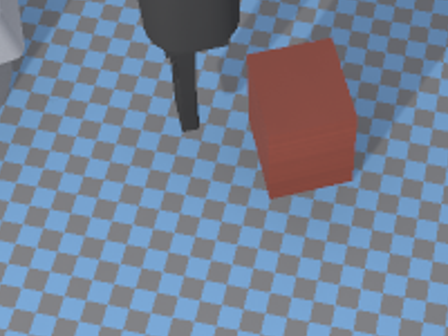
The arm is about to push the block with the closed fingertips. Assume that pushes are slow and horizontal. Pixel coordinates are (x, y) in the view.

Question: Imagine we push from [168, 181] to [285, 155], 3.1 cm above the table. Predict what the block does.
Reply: It slides, and turns counterclockwise by about 15° (seen from above).
